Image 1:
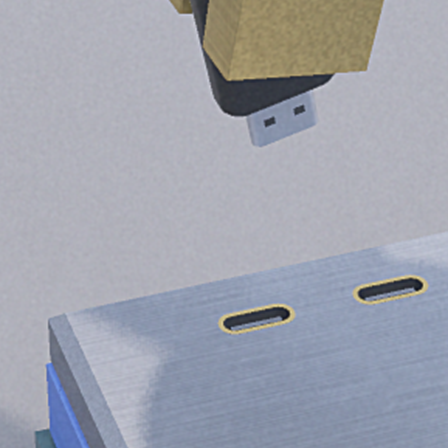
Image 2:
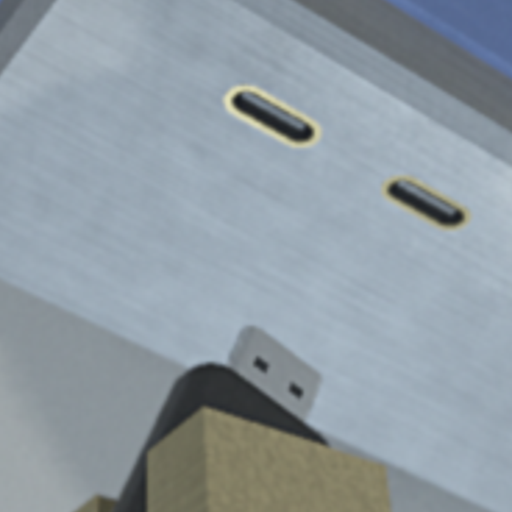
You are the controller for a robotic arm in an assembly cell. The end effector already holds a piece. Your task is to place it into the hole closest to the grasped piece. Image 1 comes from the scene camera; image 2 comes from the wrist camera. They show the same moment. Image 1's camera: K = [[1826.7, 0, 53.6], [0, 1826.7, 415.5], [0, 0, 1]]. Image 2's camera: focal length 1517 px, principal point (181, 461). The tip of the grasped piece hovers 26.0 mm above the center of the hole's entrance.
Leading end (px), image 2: (282, 354)
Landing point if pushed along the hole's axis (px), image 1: (276, 307)
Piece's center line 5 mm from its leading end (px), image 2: (263, 398)
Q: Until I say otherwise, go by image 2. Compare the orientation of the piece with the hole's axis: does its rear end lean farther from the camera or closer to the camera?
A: Closer
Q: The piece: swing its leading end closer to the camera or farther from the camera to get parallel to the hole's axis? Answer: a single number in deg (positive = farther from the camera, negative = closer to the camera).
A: -5
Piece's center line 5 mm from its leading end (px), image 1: (278, 98)
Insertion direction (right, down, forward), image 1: [0.04, 0.74, 0.67]
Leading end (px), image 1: (285, 131)
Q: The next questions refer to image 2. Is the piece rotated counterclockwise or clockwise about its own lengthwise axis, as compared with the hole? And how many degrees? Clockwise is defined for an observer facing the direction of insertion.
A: 0 degrees
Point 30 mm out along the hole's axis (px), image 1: (264, 113)
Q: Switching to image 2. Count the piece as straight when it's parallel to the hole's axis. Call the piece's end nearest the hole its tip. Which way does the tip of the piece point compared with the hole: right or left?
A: Right
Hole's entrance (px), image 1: (256, 318)
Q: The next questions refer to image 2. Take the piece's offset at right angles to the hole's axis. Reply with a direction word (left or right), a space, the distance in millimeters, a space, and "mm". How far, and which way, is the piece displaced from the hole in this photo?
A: right 3.5 mm
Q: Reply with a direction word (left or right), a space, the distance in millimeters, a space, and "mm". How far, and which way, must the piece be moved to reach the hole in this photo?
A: left 3.5 mm
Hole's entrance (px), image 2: (273, 116)
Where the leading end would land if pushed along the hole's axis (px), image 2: (310, 124)
